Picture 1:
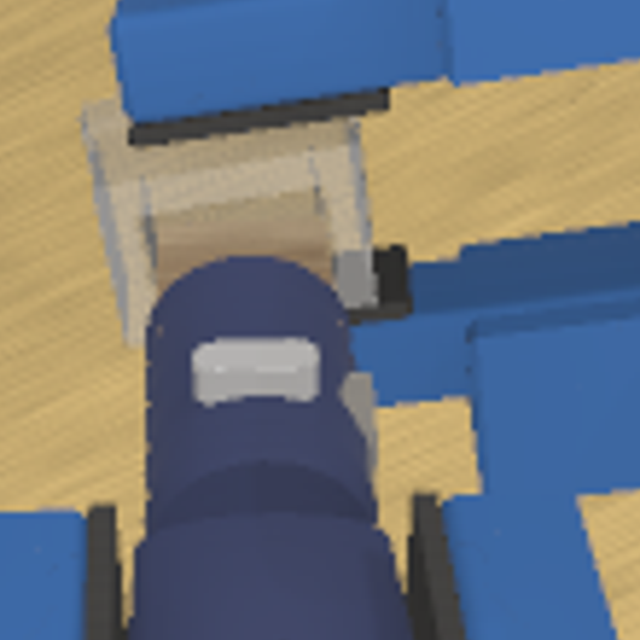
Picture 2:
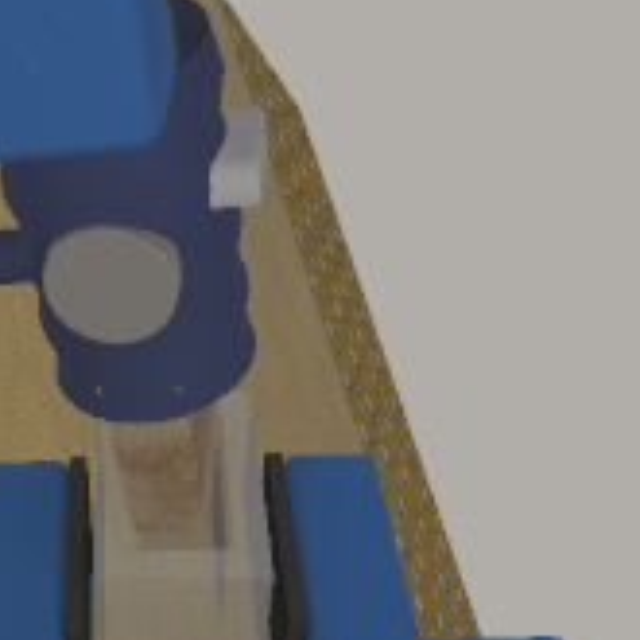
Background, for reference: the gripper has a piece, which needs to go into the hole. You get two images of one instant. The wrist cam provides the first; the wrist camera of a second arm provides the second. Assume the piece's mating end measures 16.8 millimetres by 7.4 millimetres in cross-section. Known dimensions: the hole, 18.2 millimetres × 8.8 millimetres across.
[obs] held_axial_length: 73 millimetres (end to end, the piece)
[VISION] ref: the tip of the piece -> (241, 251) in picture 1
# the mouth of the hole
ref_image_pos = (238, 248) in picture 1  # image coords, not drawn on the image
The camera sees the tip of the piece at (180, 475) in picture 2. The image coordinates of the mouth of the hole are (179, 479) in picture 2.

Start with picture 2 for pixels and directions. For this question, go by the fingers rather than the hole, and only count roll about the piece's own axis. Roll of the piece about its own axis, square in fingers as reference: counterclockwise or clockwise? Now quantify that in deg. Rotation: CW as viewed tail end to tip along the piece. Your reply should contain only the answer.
0°
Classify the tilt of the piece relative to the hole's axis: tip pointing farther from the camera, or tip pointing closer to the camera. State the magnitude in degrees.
1° closer
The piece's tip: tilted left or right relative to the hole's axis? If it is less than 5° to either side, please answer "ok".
right
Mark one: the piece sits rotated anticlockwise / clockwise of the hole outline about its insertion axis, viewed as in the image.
clockwise
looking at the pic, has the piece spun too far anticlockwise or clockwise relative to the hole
clockwise
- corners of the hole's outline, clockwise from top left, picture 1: (142, 223), (320, 192), (332, 273), (158, 303)
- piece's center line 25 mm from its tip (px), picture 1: (252, 398)
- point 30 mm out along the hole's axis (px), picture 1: (254, 381)
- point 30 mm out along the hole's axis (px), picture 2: (184, 231)
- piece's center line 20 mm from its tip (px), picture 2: (148, 319)
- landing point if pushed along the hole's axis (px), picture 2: (180, 480)
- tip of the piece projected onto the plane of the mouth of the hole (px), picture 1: (240, 248)
